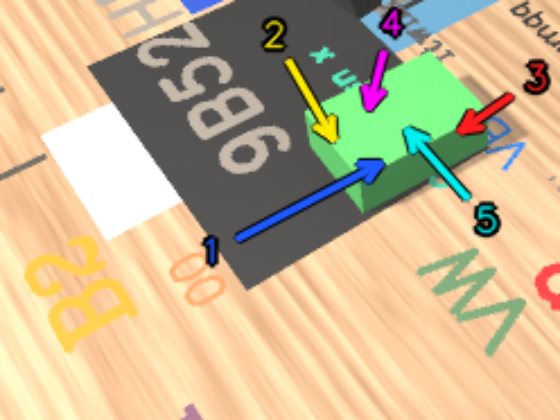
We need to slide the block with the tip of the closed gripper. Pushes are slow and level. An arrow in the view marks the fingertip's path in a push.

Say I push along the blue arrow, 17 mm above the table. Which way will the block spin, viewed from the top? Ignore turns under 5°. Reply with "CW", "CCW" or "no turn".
CCW
